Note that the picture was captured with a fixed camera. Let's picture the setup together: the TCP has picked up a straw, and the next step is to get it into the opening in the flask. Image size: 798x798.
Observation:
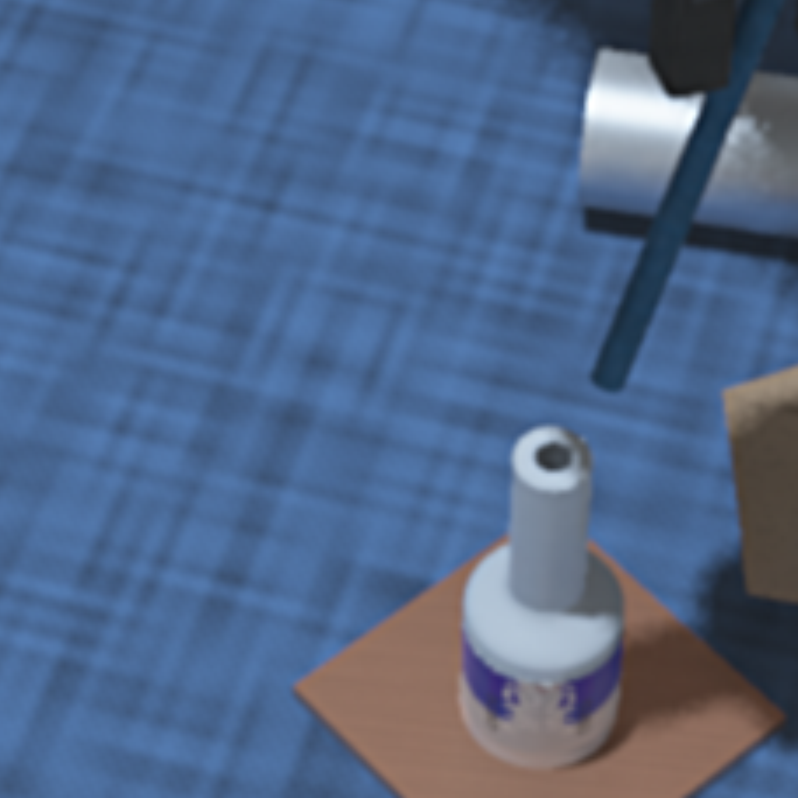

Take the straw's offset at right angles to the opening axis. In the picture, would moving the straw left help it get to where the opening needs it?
Yes

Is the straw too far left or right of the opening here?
right

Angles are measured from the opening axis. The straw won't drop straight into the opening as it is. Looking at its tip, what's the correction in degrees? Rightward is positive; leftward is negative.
+15°

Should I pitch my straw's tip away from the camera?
Yes.

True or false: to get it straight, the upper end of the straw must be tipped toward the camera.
True

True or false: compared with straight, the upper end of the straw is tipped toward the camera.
False
